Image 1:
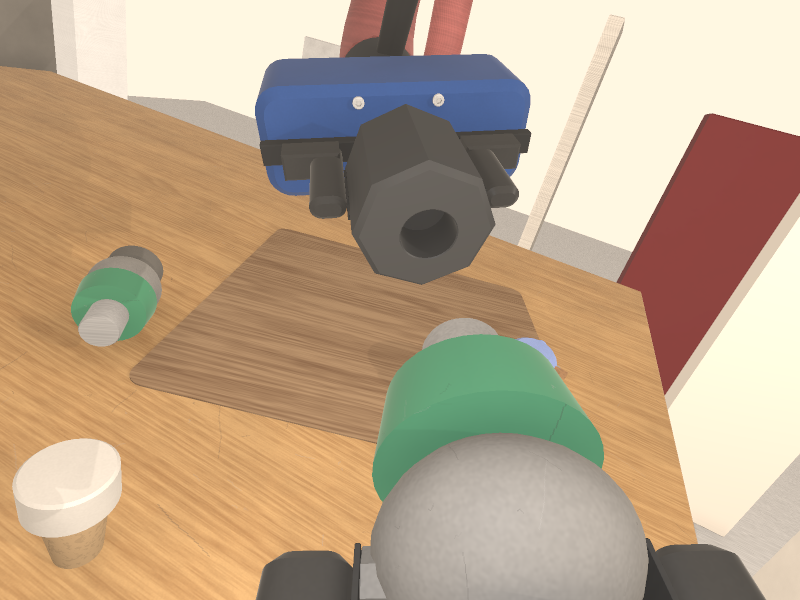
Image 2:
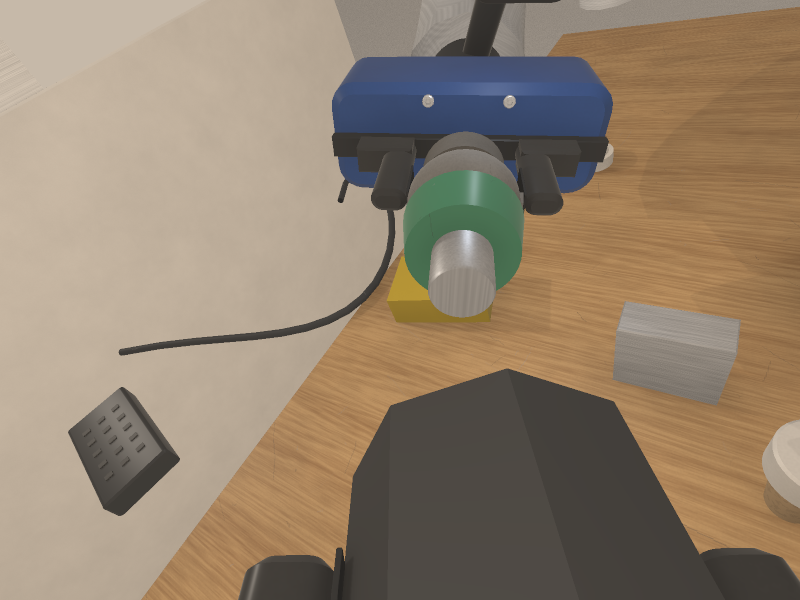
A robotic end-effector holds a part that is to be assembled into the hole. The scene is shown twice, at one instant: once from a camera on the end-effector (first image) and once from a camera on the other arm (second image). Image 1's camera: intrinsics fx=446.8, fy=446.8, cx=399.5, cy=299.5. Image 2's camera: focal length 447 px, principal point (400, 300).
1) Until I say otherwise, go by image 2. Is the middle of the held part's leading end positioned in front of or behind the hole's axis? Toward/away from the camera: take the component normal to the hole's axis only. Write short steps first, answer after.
Image 2: tip at (461, 294), hole at (483, 468)
Image 1: tip at (461, 348), hole at (429, 235)
Let g be the gap along the axis, d the offset away from image 2's camera, and s the offset to the right in image 2
s ≈ 3.2 mm
In image 2 it looks 45.8 mm out along the axis: 0.81 g - 0.59 d + 0.01 s = 45.8
In image 1 it looks 28.3 mm out along the axis: 0.59 g + 0.7 d - 0.41 s = 28.3
Solving: g = 54.1 mm, d = -3.3 mm
Answer: in front
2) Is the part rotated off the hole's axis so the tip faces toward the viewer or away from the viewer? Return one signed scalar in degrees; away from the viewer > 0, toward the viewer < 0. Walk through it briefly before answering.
Tip at (461, 294)
50 mm back along its center line: (462, 203)
If it were straight, that would be at (445, 223)
The difference has a component of 16.7 px toward the viewer
At about 2.53 px/mm, that's 16.7 / 2.53 = 6.6 mm
Its tail end leans asin(6.6 / 50) = 8° that way, so its tip points away from the viewer
Answer: 8
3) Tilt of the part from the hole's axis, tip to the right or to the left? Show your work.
Tip at (461, 294)
50 mm back along its center line: (462, 203)
If it were straight, that would be at (445, 223)
The difference has a component of 20.8 px to the right
At about 2.74 px/mm, that's 20.8 / 2.74 = 7.6 mm
Its tail end leans asin(7.6 / 50) = 9° that way, so its tip points to the left
Answer: left
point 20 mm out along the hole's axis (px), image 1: (441, 272)
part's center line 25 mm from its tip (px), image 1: (477, 429)
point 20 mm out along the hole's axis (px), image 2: (468, 390)
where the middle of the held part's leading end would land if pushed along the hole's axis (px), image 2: (498, 454)
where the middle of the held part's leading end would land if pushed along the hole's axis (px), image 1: (422, 226)
